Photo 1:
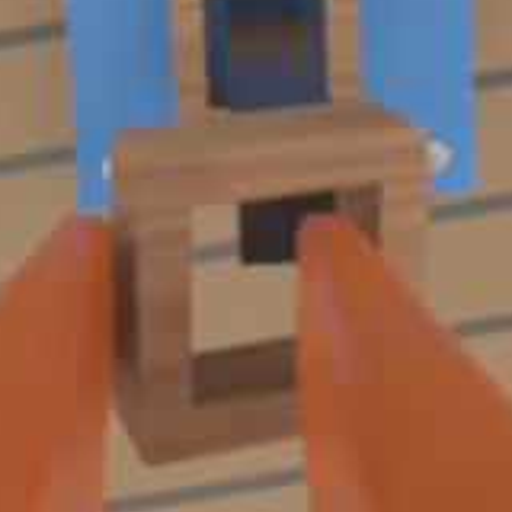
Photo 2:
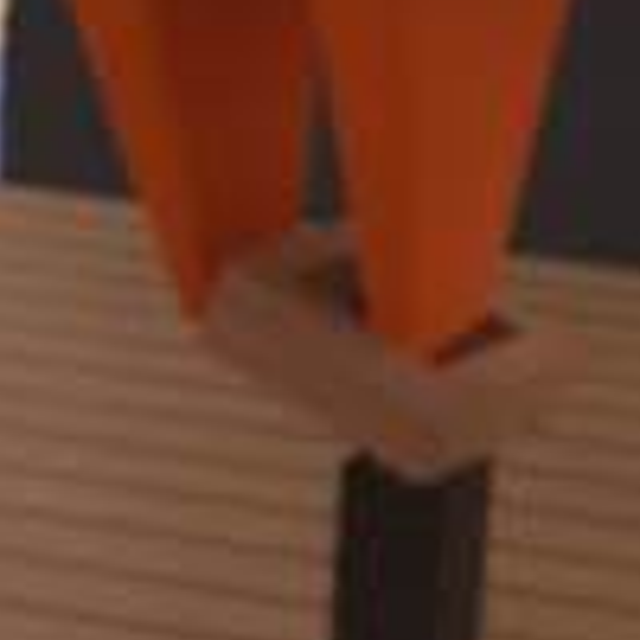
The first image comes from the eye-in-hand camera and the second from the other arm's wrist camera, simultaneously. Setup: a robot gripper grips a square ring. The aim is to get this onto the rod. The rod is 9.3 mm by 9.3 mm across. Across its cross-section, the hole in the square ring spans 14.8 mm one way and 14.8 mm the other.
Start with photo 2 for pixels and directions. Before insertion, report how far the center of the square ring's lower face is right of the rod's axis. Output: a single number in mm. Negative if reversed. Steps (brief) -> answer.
Leading end at (372, 386), rod at (417, 457)
Gap along the axis ≈ 5.4 mm
Pushed straight on, it lands at (368, 451)
Its miss has a component of 49.8 px left
Scale that way ≈ 12.51 px/mm
Offset = 49.8 / 12.51 = 4.0 mm
Answer: -4.0
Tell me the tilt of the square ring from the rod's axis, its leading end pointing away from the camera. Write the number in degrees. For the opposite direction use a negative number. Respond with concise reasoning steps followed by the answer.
If it were straight, the square ring would be seen about 75° from end-on
It's seen about 67° from end-on
Its tail end leans 75 - 67 = 8° towards the camera, so its leading end points away from the camera
Answer: +8
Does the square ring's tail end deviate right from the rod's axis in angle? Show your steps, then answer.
Leading end at (372, 386)
10 mm back along its center line: (417, 278)
If it were straight, that would be at (380, 264)
The difference has a component of 38.4 px right
At about 12.67 px/mm, that's 38.4 / 12.67 = 3.0 mm
Its tail end leans asin(3.0 / 10) = 17° that way, so its leading end points left
Answer: Yes
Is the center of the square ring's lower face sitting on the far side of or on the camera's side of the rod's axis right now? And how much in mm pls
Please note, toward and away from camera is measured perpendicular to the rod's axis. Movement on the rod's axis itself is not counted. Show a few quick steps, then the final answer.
Photo 2: leading end at (372, 386), rod at (417, 457)
Photo 1: leading end at (249, 252), rod at (294, 210)
Let g be the gap along the axis, d the offset away from photo 2's camera, and s the offset to the right in photo 2
s ≈ -4.0 mm
In photo 2 it looks 5.4 mm out along the axis: 0.96 g + 0.28 d = 5.4
In photo 1 it looks 2.6 mm out along the axis: 0.38 g - 0.88 d - 0.27 s = 2.6
Solving: g = 5.4 mm, d = 0.6 mm
Answer: Far side, 0.6 mm
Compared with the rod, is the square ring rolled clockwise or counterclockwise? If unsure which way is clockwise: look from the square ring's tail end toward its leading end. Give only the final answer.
Clockwise
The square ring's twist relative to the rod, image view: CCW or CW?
CW
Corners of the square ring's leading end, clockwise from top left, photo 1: (107, 127), (382, 96), (377, 365), (111, 415)
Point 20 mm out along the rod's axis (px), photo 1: (315, 328)
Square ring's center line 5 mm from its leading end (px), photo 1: (274, 278)
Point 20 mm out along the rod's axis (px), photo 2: (434, 213)
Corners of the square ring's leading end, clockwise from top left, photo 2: (186, 343), (327, 292), (551, 428), (421, 488)
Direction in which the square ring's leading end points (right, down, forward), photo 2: [-0.36, 0.85, 0.38]
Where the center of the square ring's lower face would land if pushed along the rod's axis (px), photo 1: (247, 224)
